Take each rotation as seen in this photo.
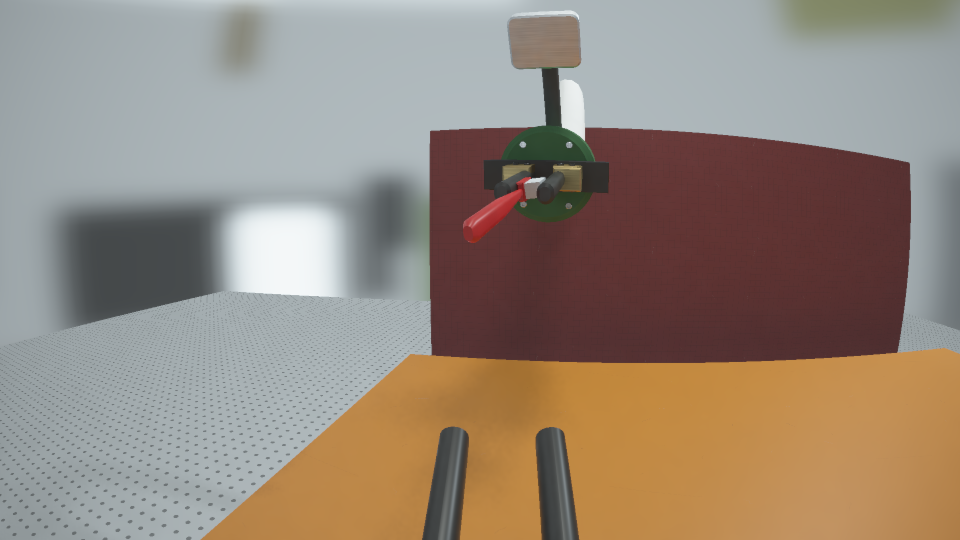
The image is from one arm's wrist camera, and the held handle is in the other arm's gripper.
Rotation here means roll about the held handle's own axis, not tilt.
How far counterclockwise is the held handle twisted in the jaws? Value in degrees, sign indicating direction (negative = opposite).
8
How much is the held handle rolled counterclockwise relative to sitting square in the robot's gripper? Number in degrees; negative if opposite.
8
